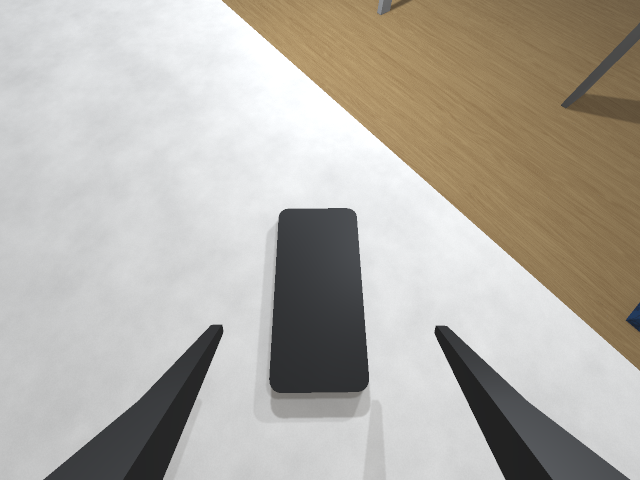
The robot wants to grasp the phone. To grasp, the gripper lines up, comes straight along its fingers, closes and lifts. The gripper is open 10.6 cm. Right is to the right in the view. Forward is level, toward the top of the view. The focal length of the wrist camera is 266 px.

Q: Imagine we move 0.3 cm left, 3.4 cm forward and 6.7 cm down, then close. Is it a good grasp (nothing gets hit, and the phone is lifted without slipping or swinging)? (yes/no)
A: yes

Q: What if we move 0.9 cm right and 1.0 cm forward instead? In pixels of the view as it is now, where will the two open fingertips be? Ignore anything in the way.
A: (242, 307) and (448, 308)
